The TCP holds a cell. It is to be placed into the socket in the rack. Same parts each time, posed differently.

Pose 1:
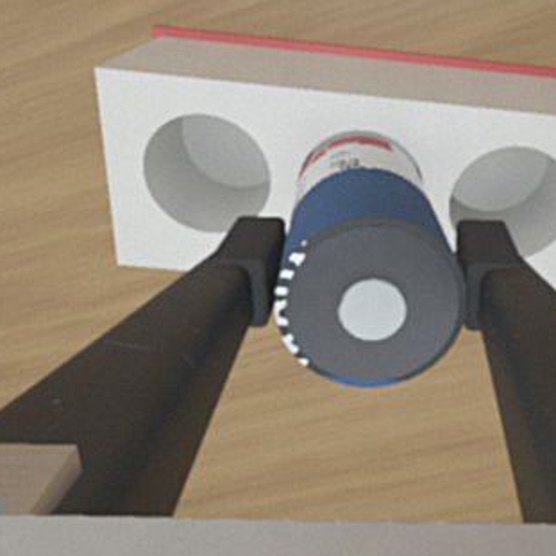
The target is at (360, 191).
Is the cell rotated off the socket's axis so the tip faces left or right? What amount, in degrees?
4° left

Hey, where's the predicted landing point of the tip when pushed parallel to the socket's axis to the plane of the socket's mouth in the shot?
(360, 190)

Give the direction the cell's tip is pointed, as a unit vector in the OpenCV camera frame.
[-0.09, -0.38, 0.92]

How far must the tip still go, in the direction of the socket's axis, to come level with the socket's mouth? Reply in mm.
5.1 mm

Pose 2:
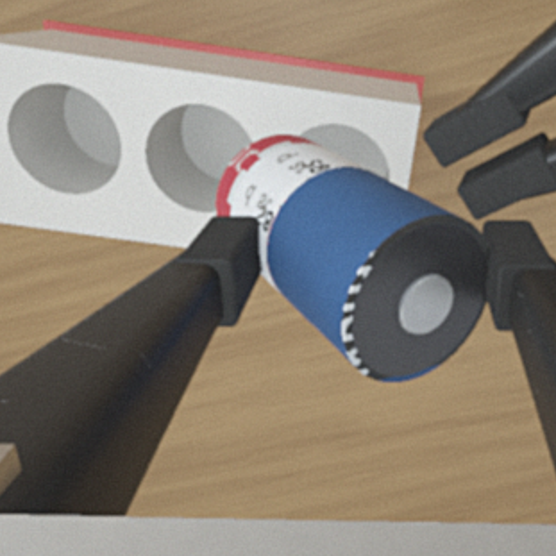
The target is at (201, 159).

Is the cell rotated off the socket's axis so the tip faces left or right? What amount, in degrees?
34° left

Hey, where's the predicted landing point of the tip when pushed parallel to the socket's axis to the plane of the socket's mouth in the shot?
(300, 162)

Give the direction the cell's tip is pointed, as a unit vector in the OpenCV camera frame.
[-0.56, -0.36, 0.75]

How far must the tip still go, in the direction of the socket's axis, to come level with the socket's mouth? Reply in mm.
35.6 mm

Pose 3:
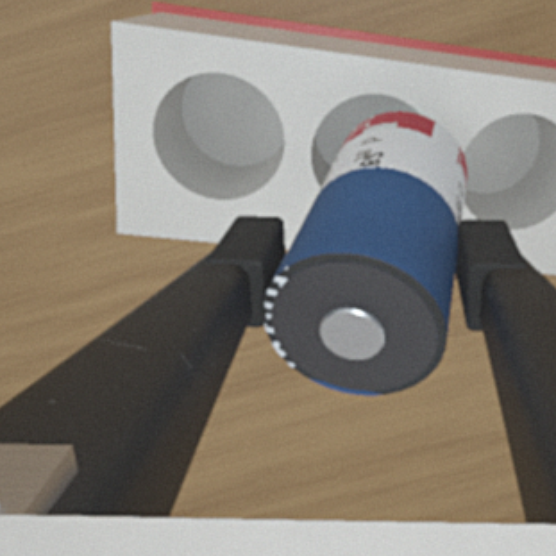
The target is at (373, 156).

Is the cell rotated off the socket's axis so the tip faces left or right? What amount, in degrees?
17° right

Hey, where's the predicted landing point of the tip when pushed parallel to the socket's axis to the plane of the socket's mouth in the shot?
(398, 159)

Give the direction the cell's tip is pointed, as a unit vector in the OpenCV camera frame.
[0.16, -0.56, 0.82]

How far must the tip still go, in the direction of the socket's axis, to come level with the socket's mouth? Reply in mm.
12.3 mm

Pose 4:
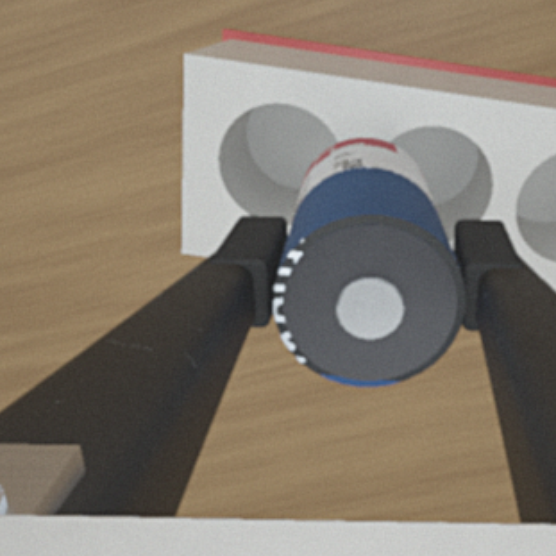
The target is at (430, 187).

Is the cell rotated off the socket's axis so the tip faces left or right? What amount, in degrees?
4° left

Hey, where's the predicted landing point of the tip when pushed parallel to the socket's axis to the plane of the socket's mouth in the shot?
(366, 189)

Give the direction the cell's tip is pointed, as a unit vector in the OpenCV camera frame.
[-0.06, -0.37, 0.93]

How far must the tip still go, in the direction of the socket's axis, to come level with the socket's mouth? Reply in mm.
8.4 mm

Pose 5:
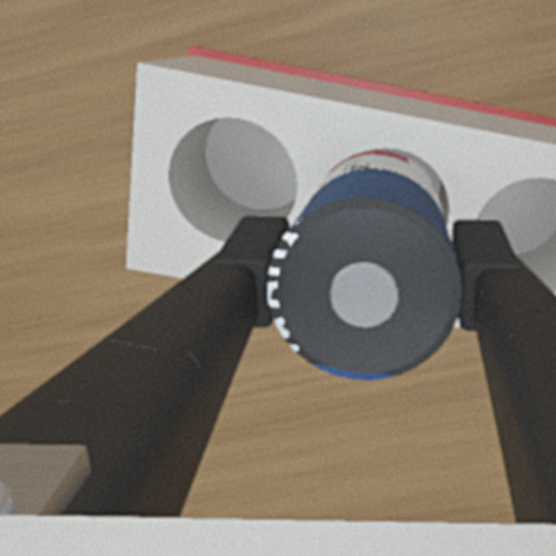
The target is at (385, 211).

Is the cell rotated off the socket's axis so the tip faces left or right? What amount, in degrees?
1° right

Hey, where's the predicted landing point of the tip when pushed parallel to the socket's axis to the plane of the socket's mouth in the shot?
(377, 210)

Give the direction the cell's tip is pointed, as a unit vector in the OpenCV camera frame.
[0.01, -0.28, 0.96]

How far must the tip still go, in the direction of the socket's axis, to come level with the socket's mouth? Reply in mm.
2.3 mm

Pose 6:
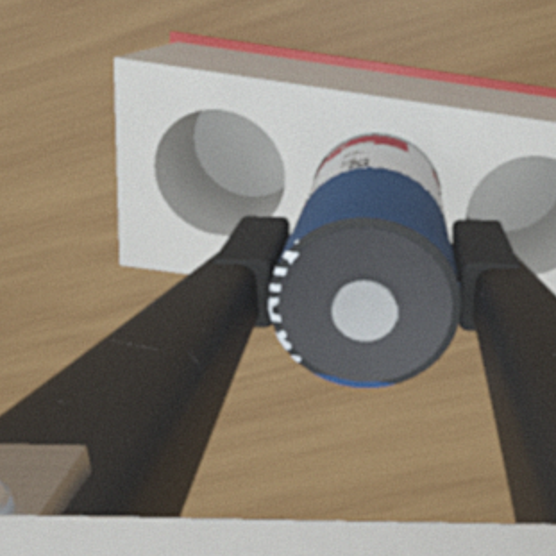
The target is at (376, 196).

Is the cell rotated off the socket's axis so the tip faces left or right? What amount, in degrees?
0°

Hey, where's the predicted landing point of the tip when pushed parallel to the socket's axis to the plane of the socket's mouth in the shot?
(376, 196)

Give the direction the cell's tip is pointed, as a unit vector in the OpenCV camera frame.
[0.01, -0.39, 0.92]

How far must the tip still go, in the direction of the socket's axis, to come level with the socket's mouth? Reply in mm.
0.6 mm

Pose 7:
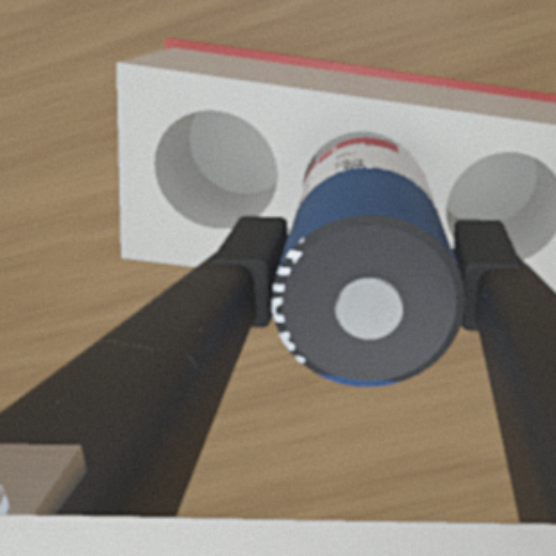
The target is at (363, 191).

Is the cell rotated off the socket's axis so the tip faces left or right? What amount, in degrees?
2° left

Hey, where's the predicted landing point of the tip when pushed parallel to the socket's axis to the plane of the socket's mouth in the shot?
(367, 185)

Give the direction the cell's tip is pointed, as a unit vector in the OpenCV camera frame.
[-0.05, -0.37, 0.93]

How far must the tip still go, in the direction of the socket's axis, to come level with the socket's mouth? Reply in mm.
12.7 mm

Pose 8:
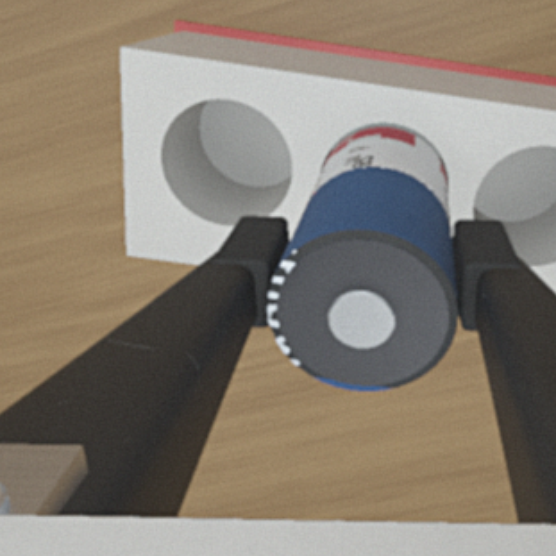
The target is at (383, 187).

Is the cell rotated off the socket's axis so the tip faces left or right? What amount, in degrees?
2° right

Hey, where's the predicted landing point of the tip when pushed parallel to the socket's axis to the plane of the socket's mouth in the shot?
(384, 187)

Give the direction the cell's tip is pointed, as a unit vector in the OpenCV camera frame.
[0.05, -0.45, 0.89]

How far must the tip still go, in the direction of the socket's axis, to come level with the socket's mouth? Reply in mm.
1.1 mm
